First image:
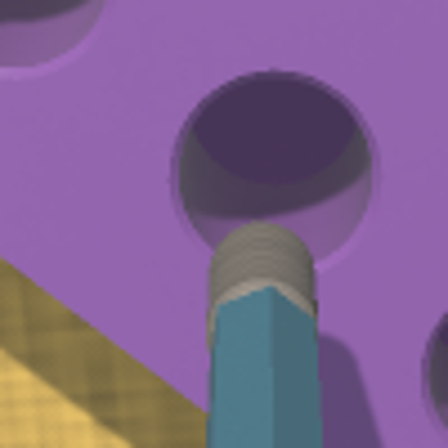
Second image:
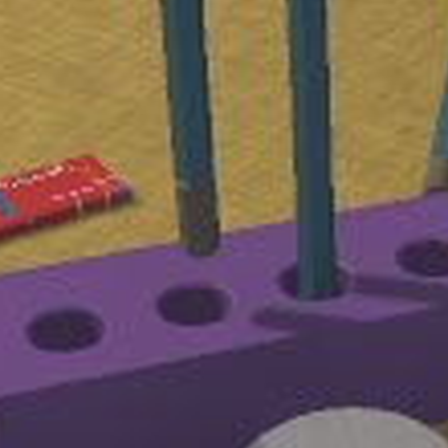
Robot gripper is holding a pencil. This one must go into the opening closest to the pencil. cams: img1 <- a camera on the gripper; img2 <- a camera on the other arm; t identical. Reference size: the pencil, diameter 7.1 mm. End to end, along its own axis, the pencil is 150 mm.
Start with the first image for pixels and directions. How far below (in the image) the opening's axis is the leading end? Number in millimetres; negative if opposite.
2.9
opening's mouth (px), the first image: (275, 178)
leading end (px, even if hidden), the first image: (262, 270)
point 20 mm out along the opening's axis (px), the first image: (276, 260)
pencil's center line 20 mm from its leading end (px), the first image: (262, 365)
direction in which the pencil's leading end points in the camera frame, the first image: [0.00, -0.49, 0.87]
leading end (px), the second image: (200, 250)
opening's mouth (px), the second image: (195, 303)
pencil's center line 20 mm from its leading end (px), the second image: (192, 149)
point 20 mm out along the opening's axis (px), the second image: (187, 206)
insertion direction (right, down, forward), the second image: [-0.02, 0.85, 0.53]
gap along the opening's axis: 12.4 mm
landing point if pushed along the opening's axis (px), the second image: (205, 310)
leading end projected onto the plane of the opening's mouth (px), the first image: (262, 219)
